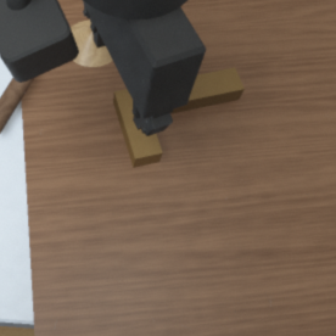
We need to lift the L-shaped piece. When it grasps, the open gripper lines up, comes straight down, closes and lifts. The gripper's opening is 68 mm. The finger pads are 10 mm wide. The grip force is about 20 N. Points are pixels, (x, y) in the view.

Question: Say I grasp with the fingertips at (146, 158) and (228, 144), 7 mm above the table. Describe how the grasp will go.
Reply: A finger hits the L-shaped piece on the way in.
